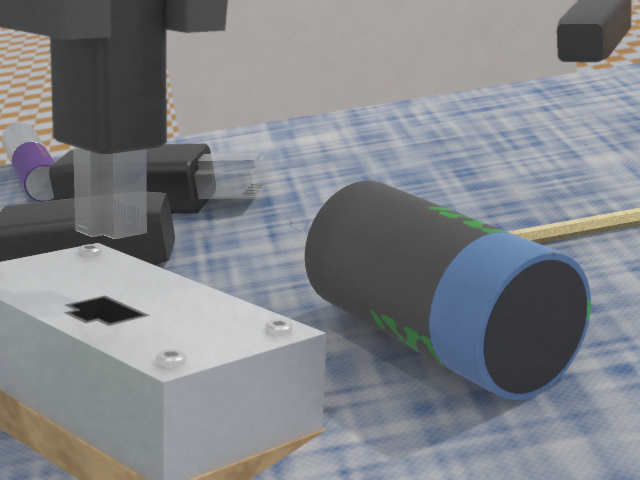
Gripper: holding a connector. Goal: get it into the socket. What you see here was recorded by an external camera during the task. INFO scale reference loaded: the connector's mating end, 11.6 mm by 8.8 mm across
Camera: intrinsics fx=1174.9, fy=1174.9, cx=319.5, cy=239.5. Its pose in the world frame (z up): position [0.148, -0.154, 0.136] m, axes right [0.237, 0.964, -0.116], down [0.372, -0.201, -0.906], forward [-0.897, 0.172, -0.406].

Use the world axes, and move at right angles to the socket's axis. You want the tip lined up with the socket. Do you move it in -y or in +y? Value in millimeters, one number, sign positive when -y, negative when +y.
1.2
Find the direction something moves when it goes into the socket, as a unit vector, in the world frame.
[0.11, -0.18, -0.98]
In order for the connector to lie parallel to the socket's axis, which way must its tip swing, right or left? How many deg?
0°
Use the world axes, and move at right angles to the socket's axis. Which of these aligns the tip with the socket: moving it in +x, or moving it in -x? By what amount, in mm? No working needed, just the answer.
+x, 5.2 mm
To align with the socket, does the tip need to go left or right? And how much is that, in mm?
left, 0.9 mm
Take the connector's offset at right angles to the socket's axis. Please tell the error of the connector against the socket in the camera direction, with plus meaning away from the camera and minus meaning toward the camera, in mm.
+5.3 mm
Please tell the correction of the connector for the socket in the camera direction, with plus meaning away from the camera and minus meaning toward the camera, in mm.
-5.3 mm
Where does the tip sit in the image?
[111, 229]
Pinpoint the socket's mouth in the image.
[106, 310]
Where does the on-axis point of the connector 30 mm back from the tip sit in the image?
[108, 52]
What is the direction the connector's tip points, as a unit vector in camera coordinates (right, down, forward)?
[-0.03, 0.96, 0.27]
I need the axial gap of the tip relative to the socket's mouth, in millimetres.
12.8 mm
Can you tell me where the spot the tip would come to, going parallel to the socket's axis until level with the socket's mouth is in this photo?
[111, 300]
